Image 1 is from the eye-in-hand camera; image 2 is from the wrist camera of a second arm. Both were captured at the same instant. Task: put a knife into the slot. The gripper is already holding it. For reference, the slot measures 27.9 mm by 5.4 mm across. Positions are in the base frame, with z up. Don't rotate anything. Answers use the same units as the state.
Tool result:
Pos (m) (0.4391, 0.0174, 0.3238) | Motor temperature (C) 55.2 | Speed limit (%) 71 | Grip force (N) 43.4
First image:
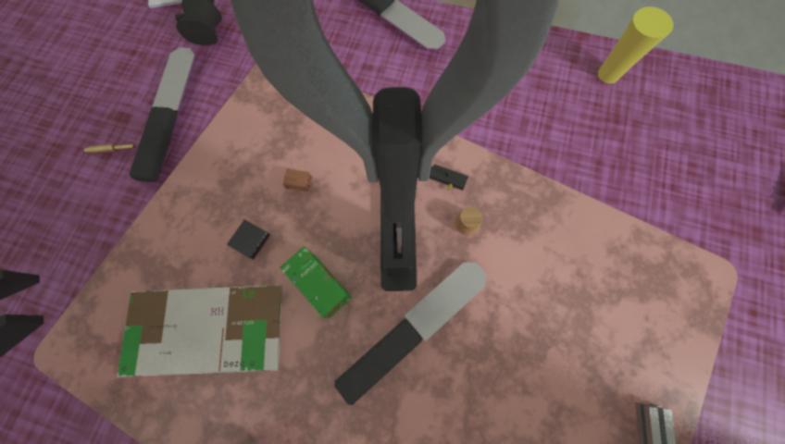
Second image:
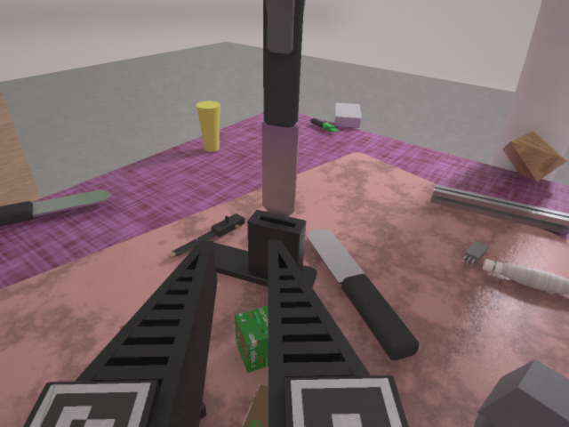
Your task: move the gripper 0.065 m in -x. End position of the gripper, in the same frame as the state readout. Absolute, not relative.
(0.3741, 0.0174, 0.3238)
